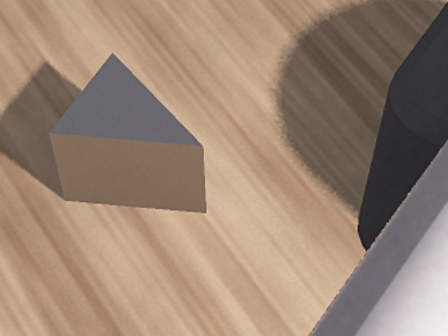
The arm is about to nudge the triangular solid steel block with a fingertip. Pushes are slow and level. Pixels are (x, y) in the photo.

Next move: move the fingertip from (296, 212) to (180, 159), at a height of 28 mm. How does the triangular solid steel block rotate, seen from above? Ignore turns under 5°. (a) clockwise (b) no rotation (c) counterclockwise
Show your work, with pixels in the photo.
In the photo, it goes mostly left.
The center of mass is at (126, 145). Projected to the push's height, it's at (124, 133).
The push's line passes through the center of mass.
Pushing left, through the center of mass, slides it with almost no turn.
Answer: b
